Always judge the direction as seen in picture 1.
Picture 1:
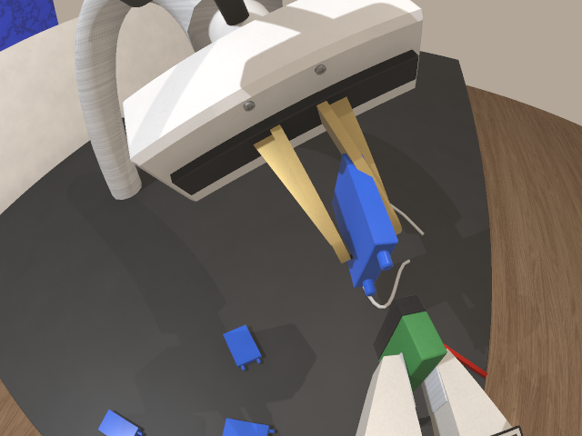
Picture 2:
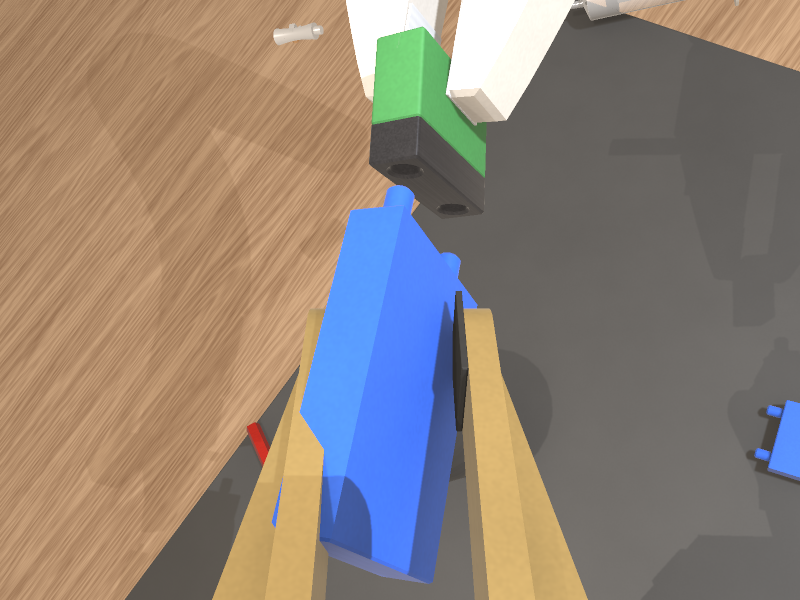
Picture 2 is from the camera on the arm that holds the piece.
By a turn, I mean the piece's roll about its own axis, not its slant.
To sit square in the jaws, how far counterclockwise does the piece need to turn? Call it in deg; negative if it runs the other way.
24.9
